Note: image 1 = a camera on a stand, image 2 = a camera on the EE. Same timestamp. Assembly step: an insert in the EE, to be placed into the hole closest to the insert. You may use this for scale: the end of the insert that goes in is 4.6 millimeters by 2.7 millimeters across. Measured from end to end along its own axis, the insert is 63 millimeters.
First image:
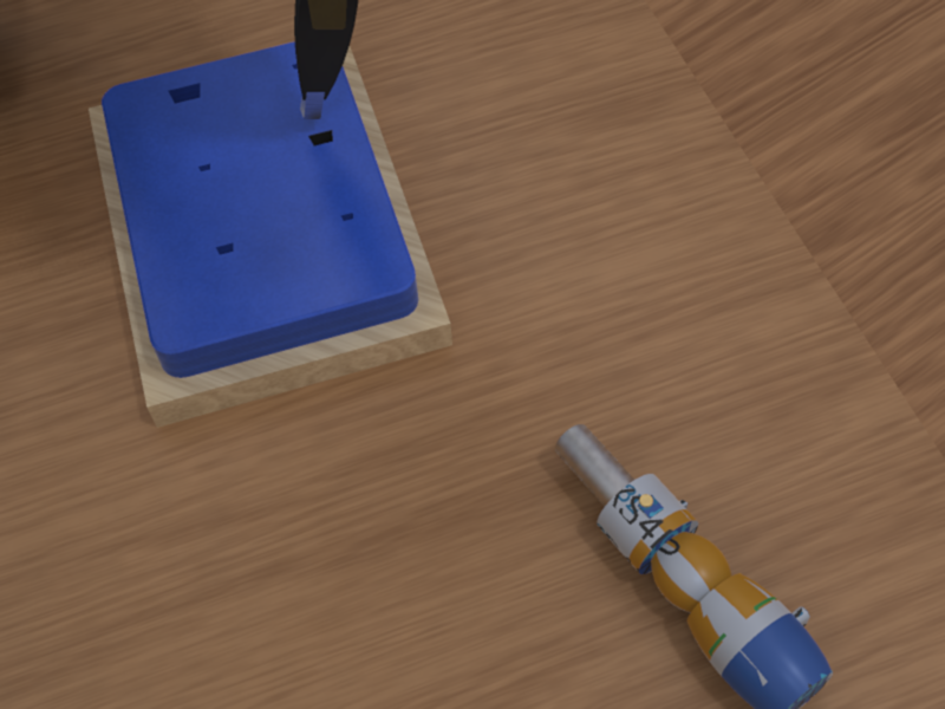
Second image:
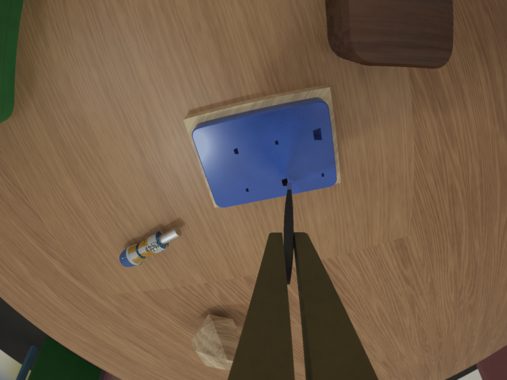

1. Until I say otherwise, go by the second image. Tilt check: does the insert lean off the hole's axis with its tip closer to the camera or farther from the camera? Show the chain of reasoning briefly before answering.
Tip at (289, 184)
50 mm back along its center line: (288, 258)
If it were straight, that would be at (301, 242)
The difference has a component of 15.2 px farther from the camera
At about 1.57 px/mm, that's 15.2 / 1.57 = 9.7 mm
Its back end leans asin(9.7 / 50) = 11° that way, so its tip points closer to the camera
Answer: closer
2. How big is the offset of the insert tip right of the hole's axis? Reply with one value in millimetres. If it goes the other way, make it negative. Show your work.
Tip at (289, 184), hole at (284, 182)
Gap along the axis ≈ 5.3 mm
Pushed straight in, it lands at (288, 180)
Its miss has a component of 3.9 px right
Scale that way ≈ 1.66 px/mm
Offset = 3.9 / 1.66 = 2.3 mm
Answer: 2.3
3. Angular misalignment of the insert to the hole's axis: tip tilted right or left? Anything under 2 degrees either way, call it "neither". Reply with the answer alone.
right
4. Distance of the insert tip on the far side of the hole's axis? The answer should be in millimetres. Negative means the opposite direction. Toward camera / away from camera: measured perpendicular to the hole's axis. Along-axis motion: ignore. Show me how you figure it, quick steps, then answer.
The second image: tip at (289, 184), hole at (284, 182)
The first image: tip at (311, 115), hole at (321, 138)
Let g be the gap along the axis, d the offset away from the second image's camera, and s the offset to the right in the second image
s ≈ 2.4 mm
In the second image it looks 1.8 mm out along the axis: 0.51 g + 0.86 d - 0.01 s = 1.8
In the first image it looks 5.3 mm out along the axis: 0.68 g + 0.07 d + 0.73 s = 5.3
Solving: g = 5.3 mm, d = -1.0 mm
Answer: -1.0
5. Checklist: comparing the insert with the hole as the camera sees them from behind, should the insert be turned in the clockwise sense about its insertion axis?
No
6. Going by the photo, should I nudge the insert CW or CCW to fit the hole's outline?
Nudge it 7° CCW.
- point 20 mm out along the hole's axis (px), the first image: (308, 72)
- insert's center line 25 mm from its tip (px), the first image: (321, 38)
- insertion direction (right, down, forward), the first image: [0.04, 0.54, 0.84]
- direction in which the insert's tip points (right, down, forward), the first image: [-0.19, 0.46, 0.87]
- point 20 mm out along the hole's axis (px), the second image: (288, 200)
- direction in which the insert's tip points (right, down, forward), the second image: [0.10, -0.70, 0.71]
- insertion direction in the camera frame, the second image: [0.00, -0.52, 0.85]
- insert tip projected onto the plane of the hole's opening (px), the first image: (314, 131)
